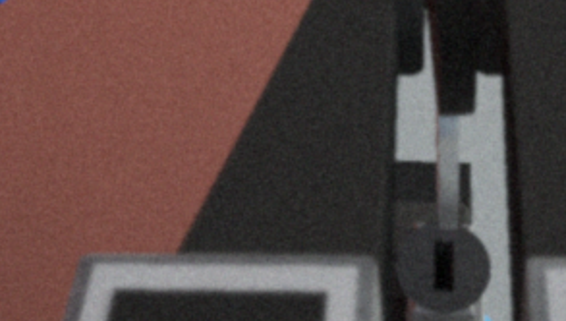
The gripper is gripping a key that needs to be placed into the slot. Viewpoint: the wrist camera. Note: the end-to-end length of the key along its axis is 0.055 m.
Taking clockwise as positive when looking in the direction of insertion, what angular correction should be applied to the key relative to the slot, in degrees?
5°
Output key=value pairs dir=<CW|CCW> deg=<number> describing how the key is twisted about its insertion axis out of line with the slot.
dir=CCW deg=5
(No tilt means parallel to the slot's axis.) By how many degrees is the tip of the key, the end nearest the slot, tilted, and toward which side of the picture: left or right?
4° to the right
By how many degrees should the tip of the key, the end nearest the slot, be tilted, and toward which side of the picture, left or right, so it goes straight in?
4° to the left
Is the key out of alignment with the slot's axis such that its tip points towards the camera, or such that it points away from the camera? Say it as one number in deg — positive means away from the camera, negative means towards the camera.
-4
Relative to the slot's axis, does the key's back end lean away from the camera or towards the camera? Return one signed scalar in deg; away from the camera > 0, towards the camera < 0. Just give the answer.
4
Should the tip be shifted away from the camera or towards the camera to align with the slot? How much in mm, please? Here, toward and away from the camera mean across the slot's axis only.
Towards, 1.7 mm
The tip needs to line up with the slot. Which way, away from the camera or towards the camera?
Towards
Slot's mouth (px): (443, 266)
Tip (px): (448, 222)
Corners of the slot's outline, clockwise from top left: (433, 241), (453, 241), (453, 291), (433, 291)
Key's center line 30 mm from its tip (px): (446, 67)
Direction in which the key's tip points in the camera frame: [0.04, 0.73, 0.68]
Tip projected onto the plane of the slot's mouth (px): (444, 253)
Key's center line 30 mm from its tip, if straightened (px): (465, 88)
